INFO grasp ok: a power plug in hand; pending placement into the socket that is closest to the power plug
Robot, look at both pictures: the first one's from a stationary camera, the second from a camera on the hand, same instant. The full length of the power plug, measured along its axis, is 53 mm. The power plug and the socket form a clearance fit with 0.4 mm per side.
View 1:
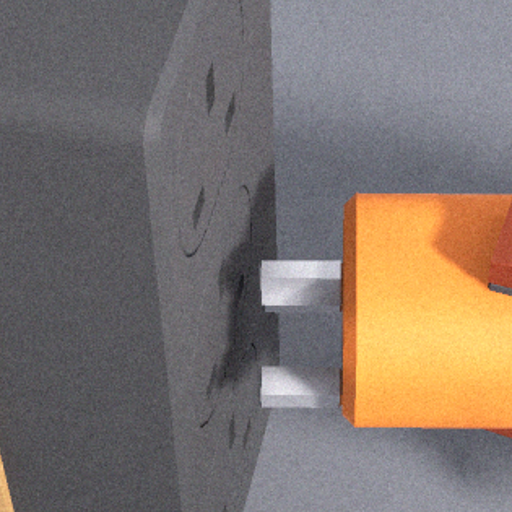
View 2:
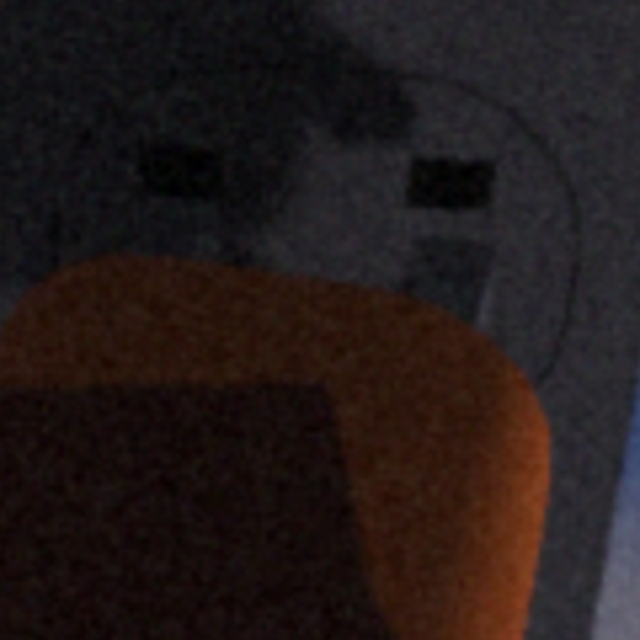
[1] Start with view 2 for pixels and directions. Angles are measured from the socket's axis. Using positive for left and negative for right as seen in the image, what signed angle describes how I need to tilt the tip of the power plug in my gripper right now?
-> 11°
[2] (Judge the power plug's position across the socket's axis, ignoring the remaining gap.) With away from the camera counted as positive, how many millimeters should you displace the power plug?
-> -1.4 mm
